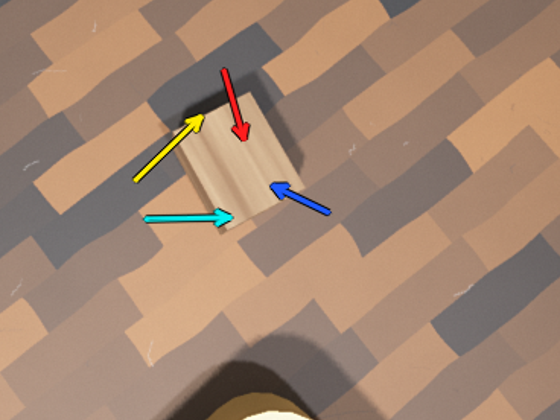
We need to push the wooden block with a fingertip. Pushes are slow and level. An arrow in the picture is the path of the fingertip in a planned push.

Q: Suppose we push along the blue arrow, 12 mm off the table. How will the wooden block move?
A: It slides along with almost no turn.
